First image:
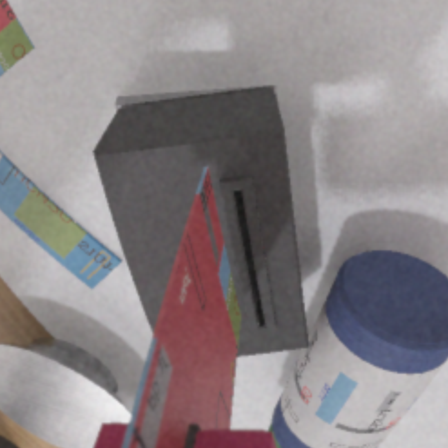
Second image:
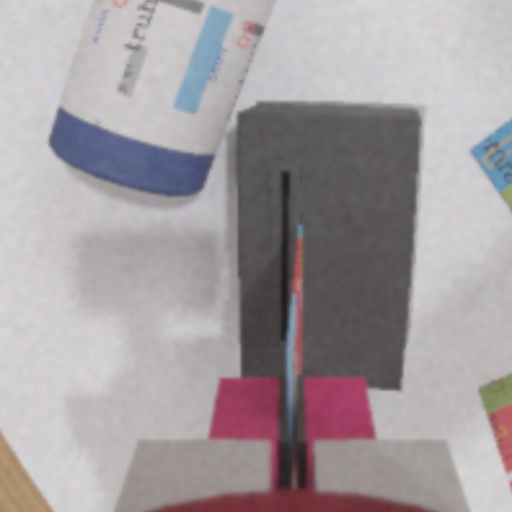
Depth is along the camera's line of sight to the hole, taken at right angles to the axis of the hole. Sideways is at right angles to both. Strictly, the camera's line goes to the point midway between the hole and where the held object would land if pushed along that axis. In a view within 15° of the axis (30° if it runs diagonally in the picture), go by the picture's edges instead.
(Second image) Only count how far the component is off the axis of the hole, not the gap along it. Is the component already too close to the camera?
No

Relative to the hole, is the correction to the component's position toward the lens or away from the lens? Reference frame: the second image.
Toward the lens

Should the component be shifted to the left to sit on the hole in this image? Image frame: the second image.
Yes

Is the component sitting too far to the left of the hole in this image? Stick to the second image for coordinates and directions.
No

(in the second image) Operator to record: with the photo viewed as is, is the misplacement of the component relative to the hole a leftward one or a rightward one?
Rightward

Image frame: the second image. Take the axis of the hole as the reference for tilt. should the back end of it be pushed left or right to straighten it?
left

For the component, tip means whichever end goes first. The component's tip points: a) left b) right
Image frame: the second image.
a

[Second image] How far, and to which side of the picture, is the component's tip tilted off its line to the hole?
6° to the left
